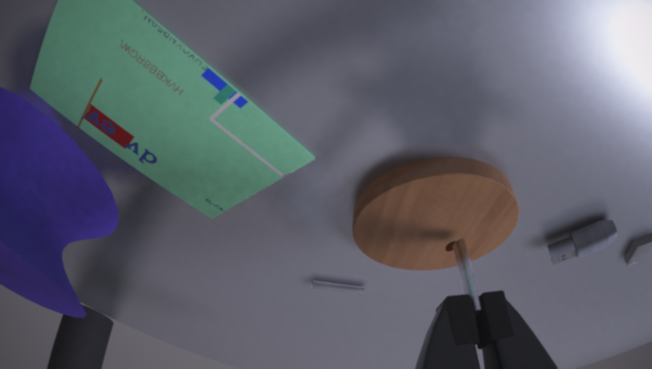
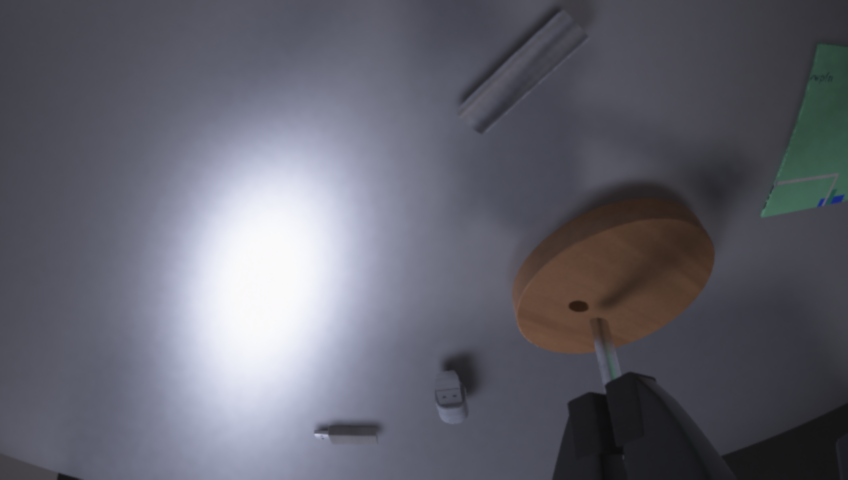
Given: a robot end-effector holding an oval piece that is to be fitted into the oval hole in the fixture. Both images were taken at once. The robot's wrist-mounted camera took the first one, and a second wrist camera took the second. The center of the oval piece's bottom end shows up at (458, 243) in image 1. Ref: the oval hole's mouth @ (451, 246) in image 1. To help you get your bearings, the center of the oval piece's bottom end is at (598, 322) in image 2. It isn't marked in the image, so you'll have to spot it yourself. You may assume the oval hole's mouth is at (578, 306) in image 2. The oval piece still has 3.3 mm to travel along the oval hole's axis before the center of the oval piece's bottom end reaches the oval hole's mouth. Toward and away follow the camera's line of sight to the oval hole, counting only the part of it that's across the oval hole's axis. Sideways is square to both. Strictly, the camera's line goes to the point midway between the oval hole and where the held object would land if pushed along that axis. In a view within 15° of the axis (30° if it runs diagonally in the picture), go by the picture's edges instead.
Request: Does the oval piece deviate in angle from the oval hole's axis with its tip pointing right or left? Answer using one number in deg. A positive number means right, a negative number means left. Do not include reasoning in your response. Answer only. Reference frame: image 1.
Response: -4
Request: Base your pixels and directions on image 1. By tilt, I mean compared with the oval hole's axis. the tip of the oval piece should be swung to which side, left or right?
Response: right
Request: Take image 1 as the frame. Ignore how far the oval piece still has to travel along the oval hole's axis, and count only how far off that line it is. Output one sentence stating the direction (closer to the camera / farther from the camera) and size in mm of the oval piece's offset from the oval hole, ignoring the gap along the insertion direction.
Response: The oval piece is 6.6 mm closer to the camera.
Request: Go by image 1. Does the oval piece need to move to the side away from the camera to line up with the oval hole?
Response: Yes
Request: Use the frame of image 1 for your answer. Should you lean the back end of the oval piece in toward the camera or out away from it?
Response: toward
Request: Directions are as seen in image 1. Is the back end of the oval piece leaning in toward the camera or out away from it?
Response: away
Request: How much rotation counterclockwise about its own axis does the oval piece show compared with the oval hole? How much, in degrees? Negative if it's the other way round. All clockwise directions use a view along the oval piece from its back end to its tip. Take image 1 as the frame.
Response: +3
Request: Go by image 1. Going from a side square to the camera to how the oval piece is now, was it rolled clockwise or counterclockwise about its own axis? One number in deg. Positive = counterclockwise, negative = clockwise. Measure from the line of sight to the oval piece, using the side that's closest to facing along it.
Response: -27
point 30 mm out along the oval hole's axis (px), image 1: (461, 323)
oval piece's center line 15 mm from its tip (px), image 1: (468, 282)
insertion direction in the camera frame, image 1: [0.07, -0.76, 0.65]
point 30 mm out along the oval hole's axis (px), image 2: (609, 407)
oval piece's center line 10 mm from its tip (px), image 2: (606, 354)
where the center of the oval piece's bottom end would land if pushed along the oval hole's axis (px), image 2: (595, 312)
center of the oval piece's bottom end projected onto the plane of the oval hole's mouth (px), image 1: (457, 236)
